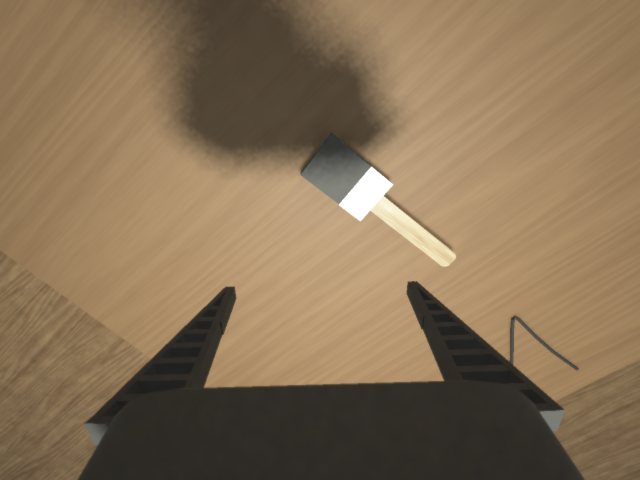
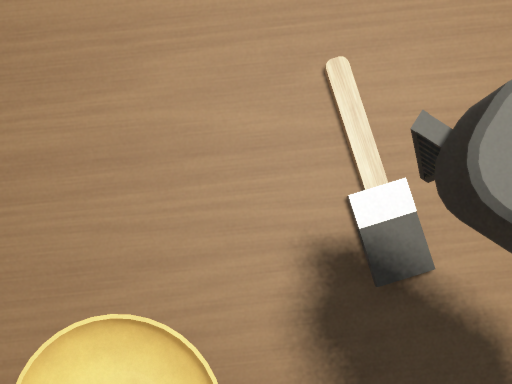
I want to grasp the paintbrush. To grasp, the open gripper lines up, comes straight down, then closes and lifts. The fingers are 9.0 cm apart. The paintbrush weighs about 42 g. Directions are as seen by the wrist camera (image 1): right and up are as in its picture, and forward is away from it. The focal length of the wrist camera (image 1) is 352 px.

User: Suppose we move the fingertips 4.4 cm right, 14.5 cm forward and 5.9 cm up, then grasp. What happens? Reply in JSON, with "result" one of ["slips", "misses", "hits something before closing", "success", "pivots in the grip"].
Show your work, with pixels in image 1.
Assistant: Open fingertips: [319, 206] and [415, 203]
Their height above the table: 0.9 cm
Way in: clear.
The fingers overlap it by 0.4 cm from their tips.
Width at the pads: 5.7 cm
Once gripped, the pads press on it about 25° from head-on.
Weight: about 42 g
Center of mass: [374, 200], 0.7 cm horizontally from the middle of where it's gripped
The pads can hold that.
Answer: {"result": "success"}

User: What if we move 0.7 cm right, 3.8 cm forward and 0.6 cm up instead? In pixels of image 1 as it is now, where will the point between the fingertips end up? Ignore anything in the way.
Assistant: [332, 272]

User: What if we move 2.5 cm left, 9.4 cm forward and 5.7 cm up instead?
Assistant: [289, 201]

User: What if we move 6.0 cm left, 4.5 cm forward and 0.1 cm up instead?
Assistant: [229, 278]

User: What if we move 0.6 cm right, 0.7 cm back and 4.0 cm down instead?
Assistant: [332, 371]
